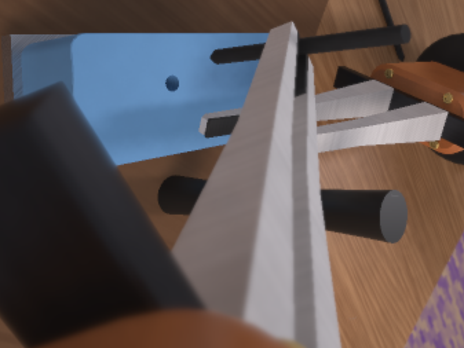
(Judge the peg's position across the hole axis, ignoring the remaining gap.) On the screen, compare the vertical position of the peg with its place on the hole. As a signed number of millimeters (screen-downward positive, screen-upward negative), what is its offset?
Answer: -7.3 mm
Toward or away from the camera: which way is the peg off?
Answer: Toward the camera
